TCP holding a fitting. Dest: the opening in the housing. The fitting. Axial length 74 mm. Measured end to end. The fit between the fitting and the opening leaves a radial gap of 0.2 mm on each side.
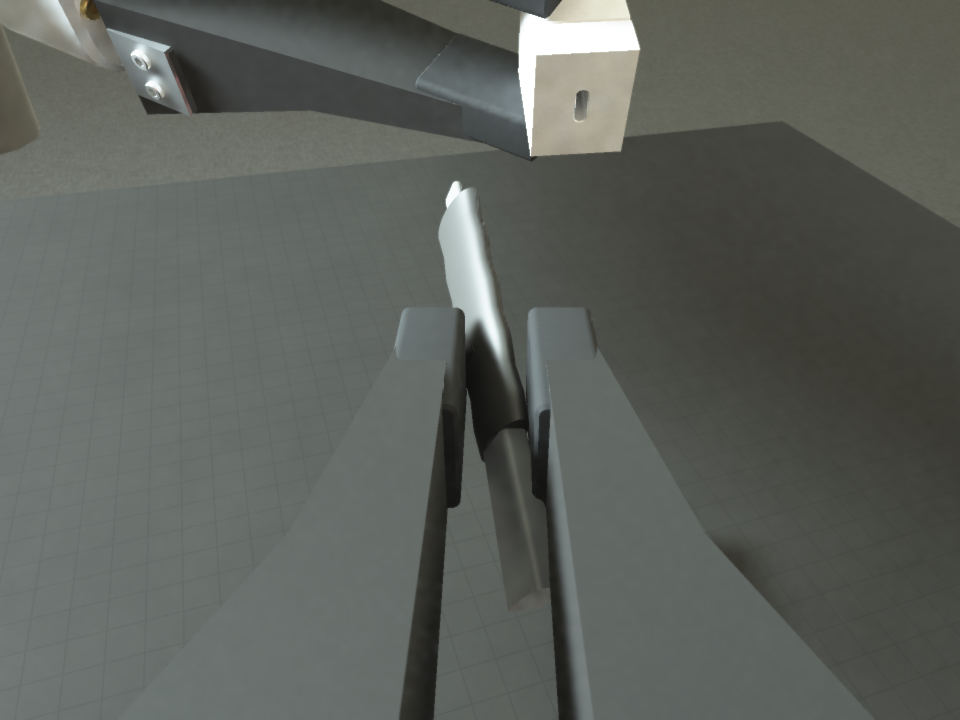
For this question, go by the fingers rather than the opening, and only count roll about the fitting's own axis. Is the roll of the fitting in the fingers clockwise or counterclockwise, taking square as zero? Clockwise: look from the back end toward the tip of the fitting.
Clockwise
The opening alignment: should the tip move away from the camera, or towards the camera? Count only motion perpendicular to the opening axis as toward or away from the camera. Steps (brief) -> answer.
Tip at (453,192), opening at (581,106)
Gap along the axis ≈ 0.3 mm
Pushed straight in, it lands at (453,190)
Its miss has a component of 64.5 px away from the camera
Scale that way ≈ 4.4 px/mm
Offset = 64.5 / 4.4 = 14.7 mm
So: Towards
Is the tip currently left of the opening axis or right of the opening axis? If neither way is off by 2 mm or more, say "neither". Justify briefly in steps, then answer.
Tip at (453,192), opening at (581,106)
Gap along the axis ≈ 0.3 mm
Pushed straight in, it lands at (453,190)
Its miss has a component of 137.6 px left
Scale that way ≈ 5.75 px/mm
Offset = 137.6 / 5.75 = 23.9 mm
So: Left
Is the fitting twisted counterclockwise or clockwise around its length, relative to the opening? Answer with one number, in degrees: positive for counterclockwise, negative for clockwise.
-22
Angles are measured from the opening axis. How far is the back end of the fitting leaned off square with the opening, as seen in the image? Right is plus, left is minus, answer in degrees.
6°
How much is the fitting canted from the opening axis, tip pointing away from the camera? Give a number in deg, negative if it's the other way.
-1
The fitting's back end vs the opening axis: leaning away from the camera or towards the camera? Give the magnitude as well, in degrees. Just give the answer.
Away, 1 deg
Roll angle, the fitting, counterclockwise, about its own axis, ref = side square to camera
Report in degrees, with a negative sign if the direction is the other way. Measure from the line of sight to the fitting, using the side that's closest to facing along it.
-27
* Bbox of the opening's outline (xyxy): [574, 91, 588, 121]
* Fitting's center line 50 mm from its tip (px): (502,434)
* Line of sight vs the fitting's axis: 46 deg
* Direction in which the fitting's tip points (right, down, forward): [-0.17, -0.84, 0.52]
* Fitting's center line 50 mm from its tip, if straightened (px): (468,437)
